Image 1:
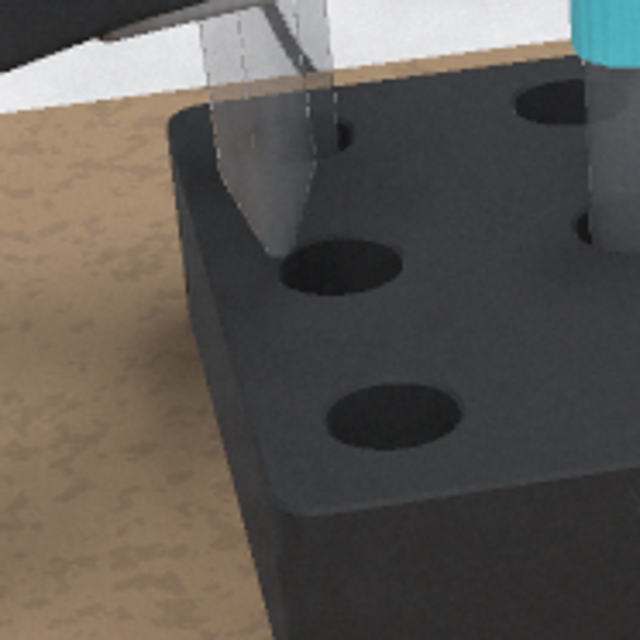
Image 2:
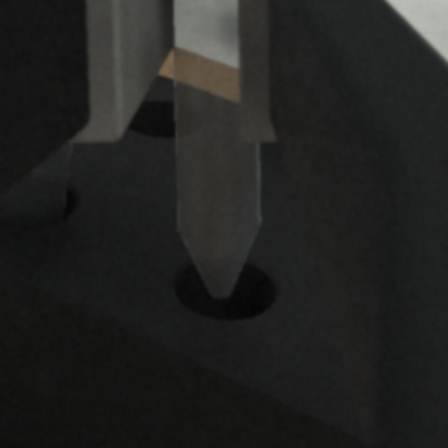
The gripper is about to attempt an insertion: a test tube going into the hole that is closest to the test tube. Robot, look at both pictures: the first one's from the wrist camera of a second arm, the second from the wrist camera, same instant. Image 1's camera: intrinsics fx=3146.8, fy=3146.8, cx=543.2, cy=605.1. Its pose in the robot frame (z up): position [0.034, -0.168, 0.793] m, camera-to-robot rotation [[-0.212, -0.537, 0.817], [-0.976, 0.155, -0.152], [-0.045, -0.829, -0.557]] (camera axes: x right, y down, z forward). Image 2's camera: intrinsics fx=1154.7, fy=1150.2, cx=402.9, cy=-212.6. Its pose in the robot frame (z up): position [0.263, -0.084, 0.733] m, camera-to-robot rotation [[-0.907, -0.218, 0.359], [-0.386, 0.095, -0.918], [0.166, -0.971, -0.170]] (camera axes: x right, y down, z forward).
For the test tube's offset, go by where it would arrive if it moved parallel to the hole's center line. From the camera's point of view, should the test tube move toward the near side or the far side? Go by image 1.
Toward the far side.
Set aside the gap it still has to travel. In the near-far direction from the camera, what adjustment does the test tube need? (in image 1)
Move it farther from the camera.
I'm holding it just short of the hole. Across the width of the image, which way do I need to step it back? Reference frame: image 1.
To the right.
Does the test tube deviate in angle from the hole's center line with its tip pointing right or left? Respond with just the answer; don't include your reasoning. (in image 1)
right
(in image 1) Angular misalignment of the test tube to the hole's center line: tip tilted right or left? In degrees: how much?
2° right
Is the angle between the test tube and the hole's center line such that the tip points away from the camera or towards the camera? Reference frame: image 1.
towards
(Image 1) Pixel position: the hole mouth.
(339, 263)
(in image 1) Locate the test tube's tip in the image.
(279, 252)
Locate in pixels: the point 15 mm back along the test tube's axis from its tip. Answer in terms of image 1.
(259, 108)
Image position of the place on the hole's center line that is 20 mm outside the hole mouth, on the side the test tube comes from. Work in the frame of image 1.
(323, 84)
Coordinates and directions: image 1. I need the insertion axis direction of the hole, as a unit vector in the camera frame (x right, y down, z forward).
[0.05, 0.83, 0.56]
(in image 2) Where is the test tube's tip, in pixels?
(220, 292)
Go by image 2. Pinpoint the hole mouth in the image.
(226, 285)
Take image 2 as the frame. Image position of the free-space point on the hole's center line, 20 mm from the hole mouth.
(248, 139)
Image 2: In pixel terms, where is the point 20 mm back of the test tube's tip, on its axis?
(217, 133)
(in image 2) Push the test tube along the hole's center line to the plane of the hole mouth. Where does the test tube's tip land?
(216, 319)
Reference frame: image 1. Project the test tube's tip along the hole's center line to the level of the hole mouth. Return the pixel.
(282, 283)
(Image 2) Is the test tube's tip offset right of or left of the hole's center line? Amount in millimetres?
0.5 mm left
